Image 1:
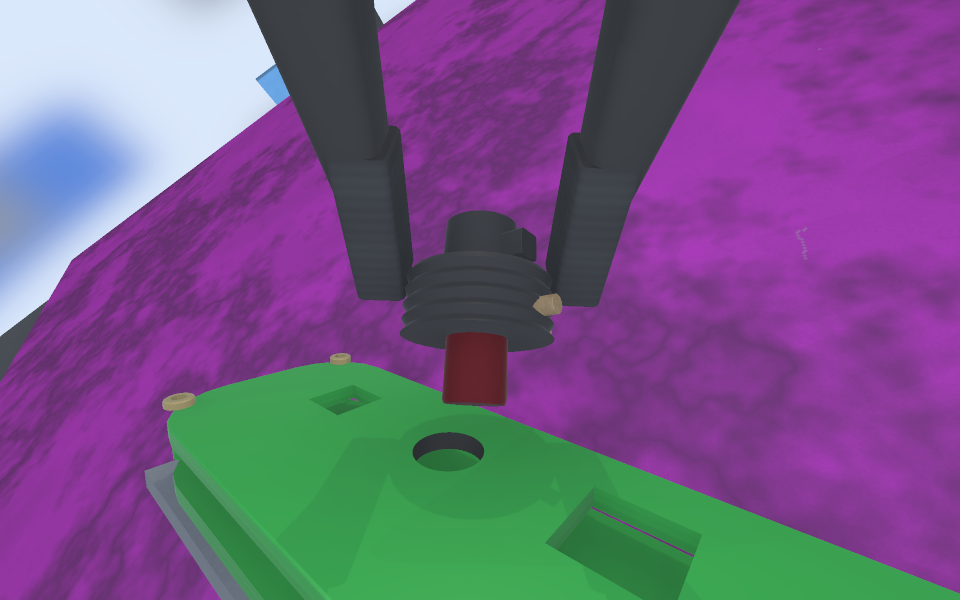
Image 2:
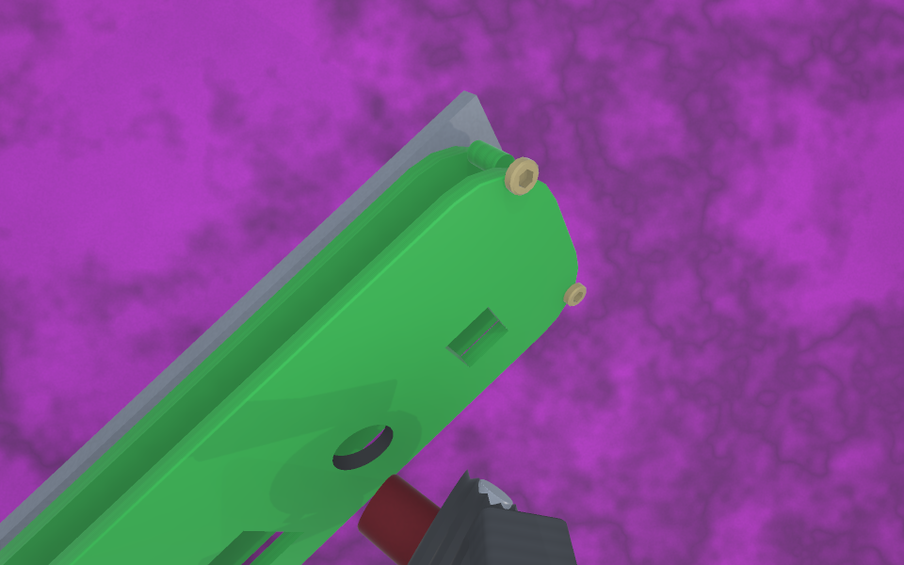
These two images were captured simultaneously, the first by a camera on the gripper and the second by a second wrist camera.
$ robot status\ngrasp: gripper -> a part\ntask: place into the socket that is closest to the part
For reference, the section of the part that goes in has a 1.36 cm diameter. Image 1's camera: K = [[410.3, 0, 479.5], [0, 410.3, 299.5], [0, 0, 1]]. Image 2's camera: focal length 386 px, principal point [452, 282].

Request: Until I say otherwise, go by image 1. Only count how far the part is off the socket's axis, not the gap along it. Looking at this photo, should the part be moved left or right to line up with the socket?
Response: It should be moved left.
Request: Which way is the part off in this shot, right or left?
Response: It's off to the right.
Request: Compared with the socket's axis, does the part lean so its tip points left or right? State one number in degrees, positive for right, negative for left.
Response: -1.5
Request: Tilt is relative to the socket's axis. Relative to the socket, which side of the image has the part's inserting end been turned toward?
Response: Left
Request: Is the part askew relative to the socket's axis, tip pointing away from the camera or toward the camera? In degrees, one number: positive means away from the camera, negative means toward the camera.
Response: -27.8
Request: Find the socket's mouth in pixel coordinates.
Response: [448, 450]
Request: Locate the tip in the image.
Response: [474, 404]
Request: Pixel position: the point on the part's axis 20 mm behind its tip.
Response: [478, 312]
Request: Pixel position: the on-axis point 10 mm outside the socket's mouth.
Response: [449, 406]
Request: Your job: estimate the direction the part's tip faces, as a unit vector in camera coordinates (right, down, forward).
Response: [-0.04, 0.95, -0.29]
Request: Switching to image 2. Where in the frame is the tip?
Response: [377, 500]
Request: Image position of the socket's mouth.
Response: [364, 447]
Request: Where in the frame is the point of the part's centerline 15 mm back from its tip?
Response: [430, 544]
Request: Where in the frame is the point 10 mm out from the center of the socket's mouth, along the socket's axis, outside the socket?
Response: [380, 484]
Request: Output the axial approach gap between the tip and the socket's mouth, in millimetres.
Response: 11
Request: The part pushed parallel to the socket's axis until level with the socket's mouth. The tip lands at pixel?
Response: [360, 461]
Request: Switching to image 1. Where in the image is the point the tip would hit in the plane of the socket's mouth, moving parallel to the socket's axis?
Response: [472, 450]
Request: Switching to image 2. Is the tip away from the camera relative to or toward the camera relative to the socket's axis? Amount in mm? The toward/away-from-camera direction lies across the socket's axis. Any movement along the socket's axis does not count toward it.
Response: 5 mm away
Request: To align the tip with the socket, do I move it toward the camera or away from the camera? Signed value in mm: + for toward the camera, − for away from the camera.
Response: 5
